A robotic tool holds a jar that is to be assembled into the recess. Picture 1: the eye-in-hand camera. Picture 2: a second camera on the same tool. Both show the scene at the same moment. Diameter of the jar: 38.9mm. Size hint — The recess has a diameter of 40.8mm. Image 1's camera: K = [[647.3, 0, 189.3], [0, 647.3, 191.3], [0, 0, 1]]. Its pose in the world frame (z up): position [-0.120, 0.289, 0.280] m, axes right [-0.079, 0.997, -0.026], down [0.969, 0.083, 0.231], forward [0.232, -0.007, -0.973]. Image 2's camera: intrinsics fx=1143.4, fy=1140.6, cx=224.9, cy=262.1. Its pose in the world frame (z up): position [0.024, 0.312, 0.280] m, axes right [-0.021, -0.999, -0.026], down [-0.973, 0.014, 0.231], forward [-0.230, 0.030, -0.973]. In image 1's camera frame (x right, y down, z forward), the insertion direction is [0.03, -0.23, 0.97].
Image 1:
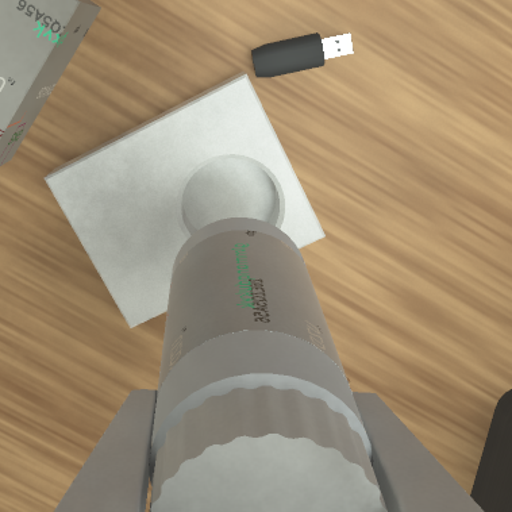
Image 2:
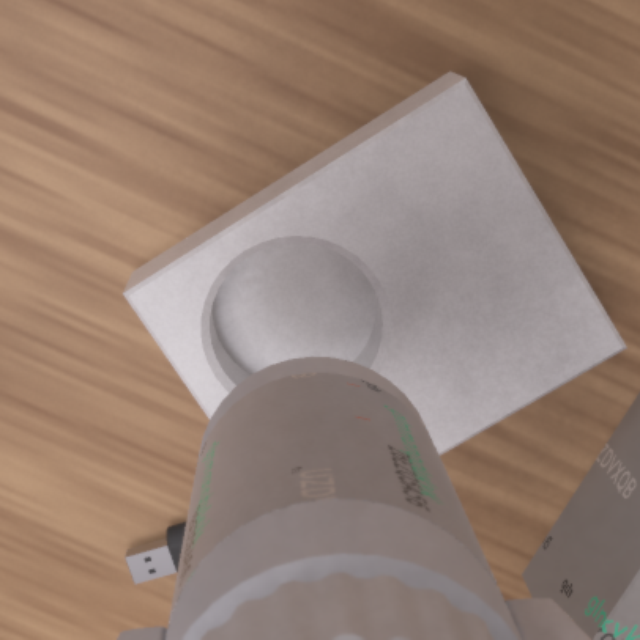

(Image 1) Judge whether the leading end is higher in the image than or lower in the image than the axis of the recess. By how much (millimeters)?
0.0 mm
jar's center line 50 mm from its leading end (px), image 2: (332, 605)
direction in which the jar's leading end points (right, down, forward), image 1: [0.02, -0.30, 0.95]
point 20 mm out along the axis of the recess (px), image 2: (299, 355)

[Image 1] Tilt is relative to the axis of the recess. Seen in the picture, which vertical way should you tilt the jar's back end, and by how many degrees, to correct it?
Up, 4°

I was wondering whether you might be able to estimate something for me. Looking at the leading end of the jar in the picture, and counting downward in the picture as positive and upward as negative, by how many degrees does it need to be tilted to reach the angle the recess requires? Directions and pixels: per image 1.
+4°
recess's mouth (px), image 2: (296, 329)
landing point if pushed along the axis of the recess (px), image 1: (229, 207)
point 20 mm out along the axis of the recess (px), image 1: (232, 221)
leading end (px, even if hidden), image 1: (238, 278)
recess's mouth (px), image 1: (230, 208)
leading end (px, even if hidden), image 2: (315, 467)
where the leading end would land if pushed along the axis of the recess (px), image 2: (298, 329)
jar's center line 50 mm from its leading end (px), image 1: (249, 376)

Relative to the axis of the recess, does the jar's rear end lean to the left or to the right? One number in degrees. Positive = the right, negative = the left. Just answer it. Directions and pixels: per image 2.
0
